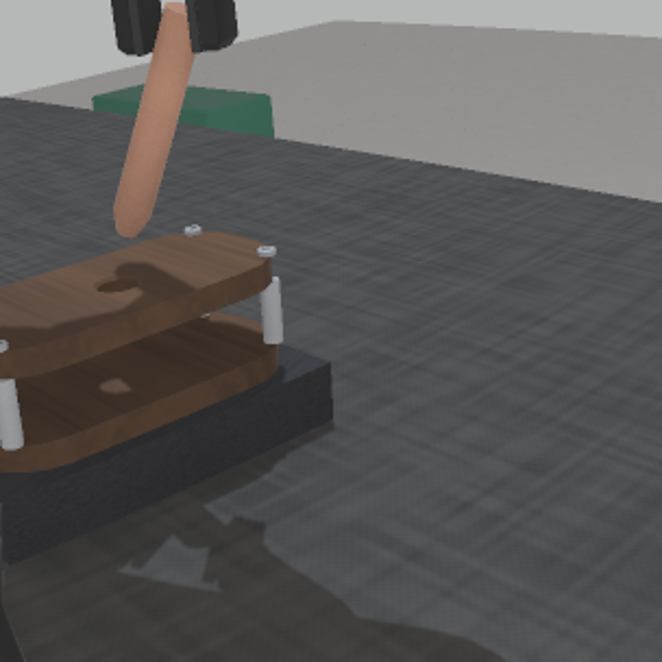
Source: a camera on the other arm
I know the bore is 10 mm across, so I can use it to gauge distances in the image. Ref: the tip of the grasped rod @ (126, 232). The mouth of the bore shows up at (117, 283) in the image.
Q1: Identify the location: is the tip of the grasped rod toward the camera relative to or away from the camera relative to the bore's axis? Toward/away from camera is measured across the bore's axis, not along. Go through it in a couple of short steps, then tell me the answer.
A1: Bottom at (126, 232), bore at (117, 283)
Gap along the axis ≈ 7.6 mm
Pushed straight in, it lands at (130, 261)
Its miss has a component of 20.3 px away from the camera
Scale that way ≈ 1.32 px/mm
Offset = 20.3 / 1.32 = 15.4 mm
Final answer: Away
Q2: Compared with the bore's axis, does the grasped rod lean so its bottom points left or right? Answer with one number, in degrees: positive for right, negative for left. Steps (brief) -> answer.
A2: Bottom at (126, 232)
50 mm back along its center line: (176, 44)
If it were straight, that would be at (100, 31)
The difference has a component of 72.5 px right
At about 4.27 px/mm, that's 72.5 / 4.27 = 17.0 mm
Its tail end leans asin(17.0 / 50) = 20° that way, so its bottom points left
Final answer: -20
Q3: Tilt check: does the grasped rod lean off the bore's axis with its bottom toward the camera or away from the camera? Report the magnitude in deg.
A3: Away, 12°
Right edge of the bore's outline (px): (138, 281)
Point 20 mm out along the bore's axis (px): (106, 202)
